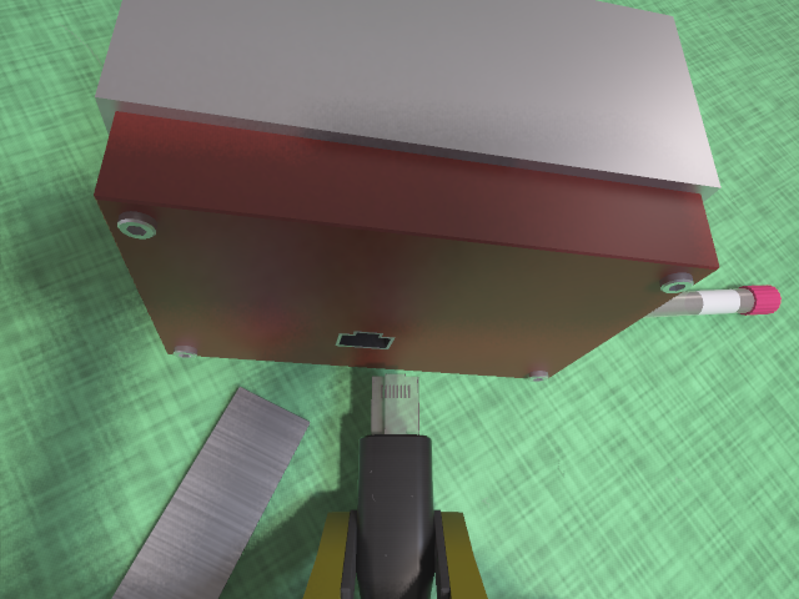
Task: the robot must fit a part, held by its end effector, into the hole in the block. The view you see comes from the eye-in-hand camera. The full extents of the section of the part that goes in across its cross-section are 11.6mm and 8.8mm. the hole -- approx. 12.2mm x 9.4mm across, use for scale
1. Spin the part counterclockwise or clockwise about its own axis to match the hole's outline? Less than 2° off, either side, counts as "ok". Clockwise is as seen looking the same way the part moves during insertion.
clockwise
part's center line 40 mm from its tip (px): x=395, y=550
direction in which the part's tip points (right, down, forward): [0.00, -0.92, 0.39]
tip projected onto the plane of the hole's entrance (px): x=395, y=350

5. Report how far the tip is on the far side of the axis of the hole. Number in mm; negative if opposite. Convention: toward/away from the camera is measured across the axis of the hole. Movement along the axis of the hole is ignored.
+6.2

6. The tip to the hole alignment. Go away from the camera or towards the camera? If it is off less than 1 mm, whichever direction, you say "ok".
towards
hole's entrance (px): x=364, y=341
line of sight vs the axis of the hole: 69.3°
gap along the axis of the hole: 7.8 mm
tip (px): x=395, y=379
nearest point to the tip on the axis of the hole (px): x=363, y=371
